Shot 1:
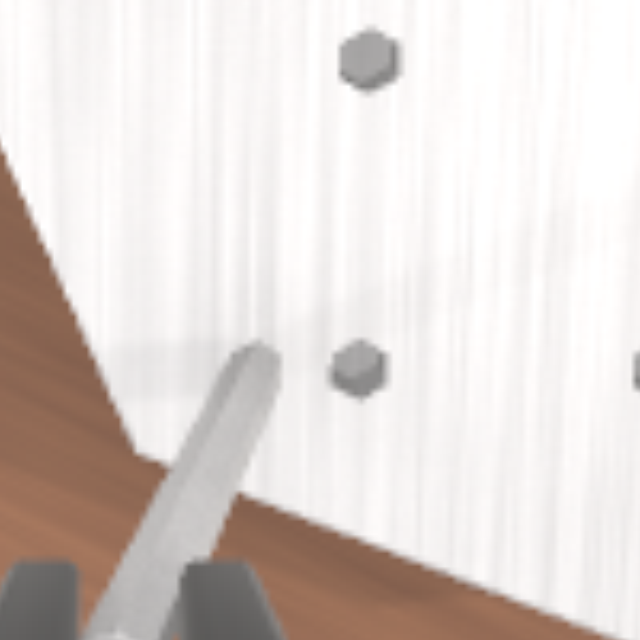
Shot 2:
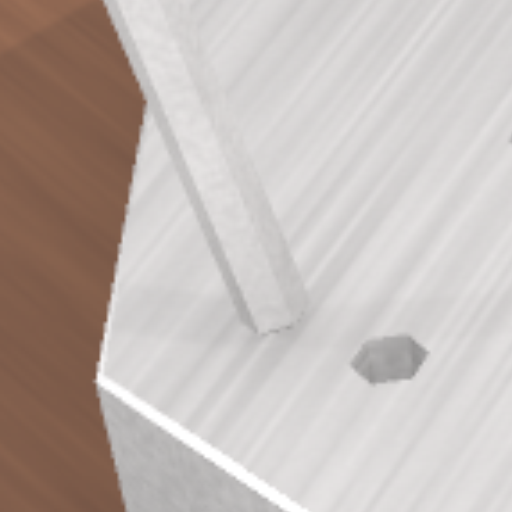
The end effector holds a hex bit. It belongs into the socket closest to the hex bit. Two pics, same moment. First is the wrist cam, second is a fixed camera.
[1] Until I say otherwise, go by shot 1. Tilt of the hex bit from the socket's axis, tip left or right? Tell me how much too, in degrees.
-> Right, 11°
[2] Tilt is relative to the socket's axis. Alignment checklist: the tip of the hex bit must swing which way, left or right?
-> left
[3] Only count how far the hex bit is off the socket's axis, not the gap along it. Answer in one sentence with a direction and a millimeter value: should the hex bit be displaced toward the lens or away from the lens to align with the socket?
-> It should be displaced 3.6 mm away from the lens.
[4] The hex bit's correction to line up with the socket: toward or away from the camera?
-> Away
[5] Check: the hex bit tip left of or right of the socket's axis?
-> Left
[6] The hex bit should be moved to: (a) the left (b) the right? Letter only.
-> b
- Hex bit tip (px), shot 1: (257, 367)
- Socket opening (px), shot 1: (359, 369)
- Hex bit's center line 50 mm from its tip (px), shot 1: (160, 572)
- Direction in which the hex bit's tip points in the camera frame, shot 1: [0.21, -0.25, 0.95]
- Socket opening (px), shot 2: (389, 359)
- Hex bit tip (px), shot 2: (277, 315)
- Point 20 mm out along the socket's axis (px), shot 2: (354, 165)
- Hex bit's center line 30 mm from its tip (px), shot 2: (149, 13)
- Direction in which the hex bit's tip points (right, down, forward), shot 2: [0.24, 0.80, 0.55]
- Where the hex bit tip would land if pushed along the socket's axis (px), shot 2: (280, 329)
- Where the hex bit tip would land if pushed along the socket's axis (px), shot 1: (256, 362)
